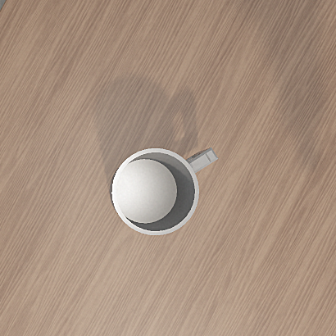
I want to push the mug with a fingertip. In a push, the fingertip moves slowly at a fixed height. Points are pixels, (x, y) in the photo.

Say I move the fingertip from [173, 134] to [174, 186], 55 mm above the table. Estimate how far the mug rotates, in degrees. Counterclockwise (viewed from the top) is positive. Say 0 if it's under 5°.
-21
